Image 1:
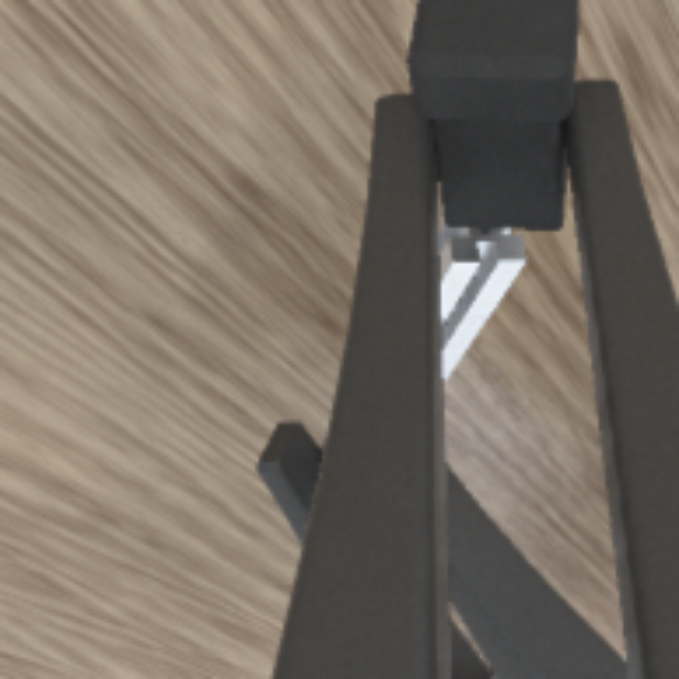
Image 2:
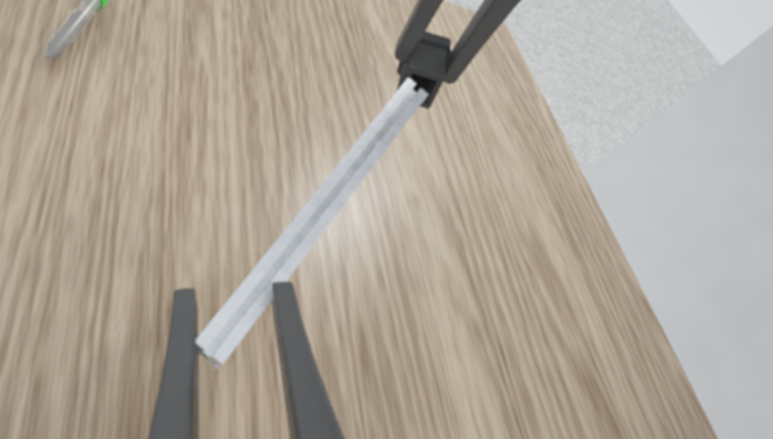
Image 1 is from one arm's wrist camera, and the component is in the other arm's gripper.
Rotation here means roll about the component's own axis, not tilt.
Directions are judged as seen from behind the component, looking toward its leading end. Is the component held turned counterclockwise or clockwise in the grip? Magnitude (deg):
clockwise, 20.2 degrees
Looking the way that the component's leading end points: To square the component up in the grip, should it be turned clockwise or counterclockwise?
counterclockwise
